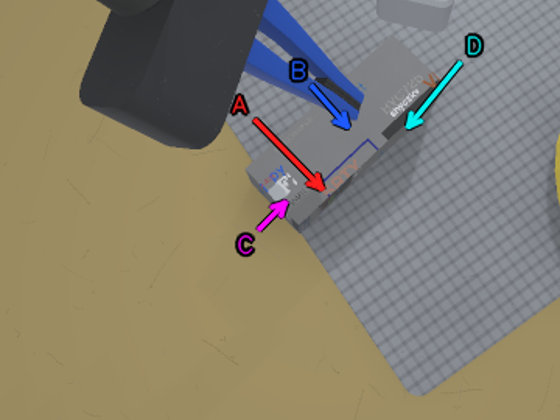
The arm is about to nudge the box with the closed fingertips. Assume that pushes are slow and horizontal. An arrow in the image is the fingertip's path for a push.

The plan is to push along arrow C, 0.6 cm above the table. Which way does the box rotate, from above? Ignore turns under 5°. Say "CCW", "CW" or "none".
none
